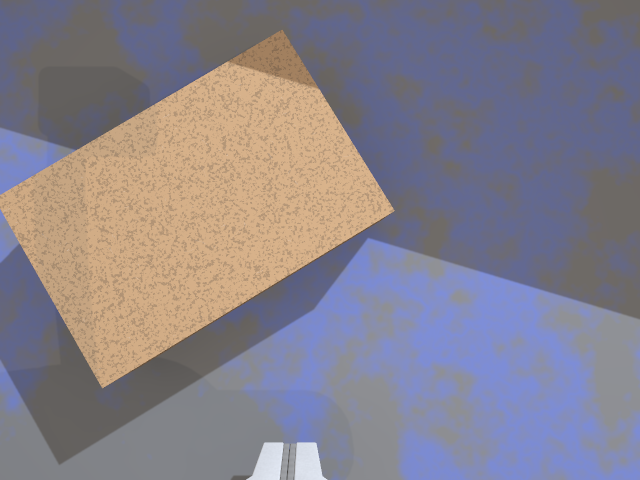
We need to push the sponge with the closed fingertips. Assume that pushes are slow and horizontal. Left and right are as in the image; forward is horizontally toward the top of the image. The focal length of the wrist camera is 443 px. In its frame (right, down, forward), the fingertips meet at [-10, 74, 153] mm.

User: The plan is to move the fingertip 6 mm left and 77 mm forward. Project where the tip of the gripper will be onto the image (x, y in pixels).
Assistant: [275, 231]

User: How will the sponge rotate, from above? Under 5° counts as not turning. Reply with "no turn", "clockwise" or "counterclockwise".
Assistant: counterclockwise
